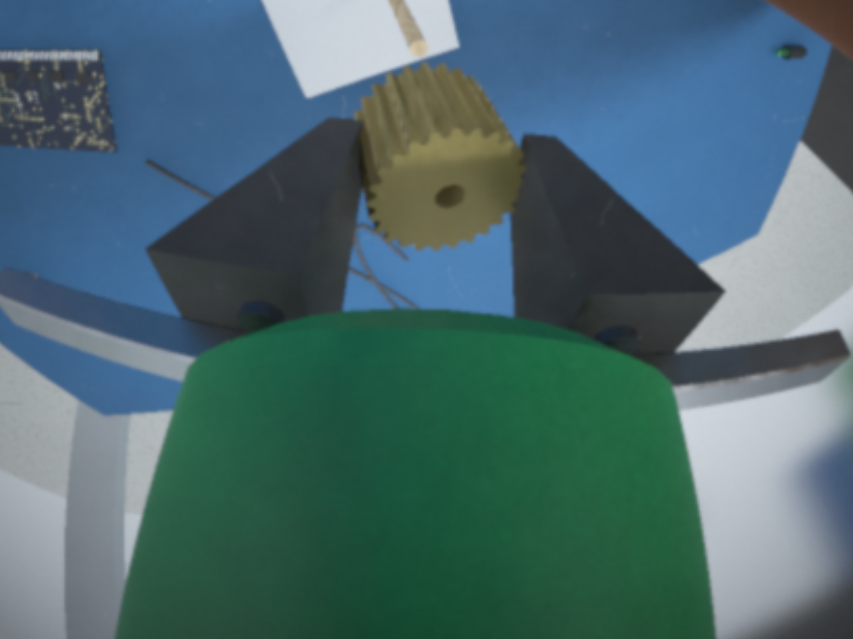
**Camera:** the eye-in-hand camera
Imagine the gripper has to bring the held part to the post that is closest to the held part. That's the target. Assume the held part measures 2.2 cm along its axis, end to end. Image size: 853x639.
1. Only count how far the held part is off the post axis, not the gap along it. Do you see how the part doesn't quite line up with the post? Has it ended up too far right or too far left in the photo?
It's ended up too far left.
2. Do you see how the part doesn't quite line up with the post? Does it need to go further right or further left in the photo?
It needs to go further right.
